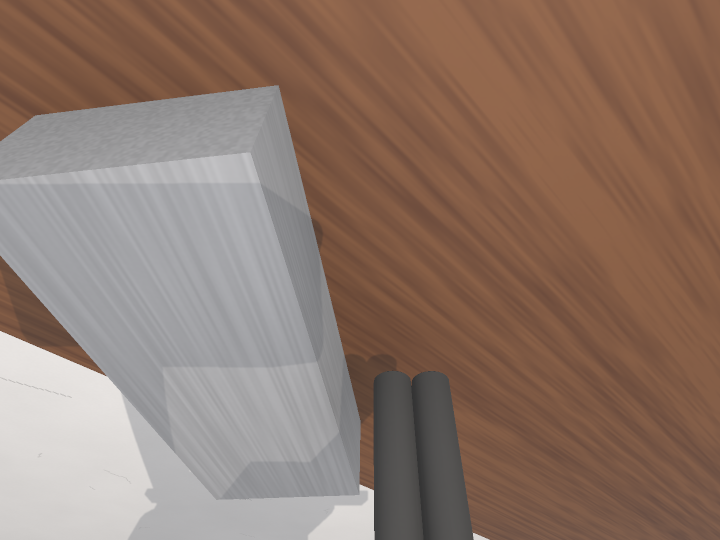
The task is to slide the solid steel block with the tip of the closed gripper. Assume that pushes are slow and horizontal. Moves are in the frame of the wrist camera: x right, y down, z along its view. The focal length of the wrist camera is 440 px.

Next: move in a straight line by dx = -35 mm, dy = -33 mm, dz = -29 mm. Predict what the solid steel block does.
It slides, and turns counterclockwise by about 15° (seen from above).
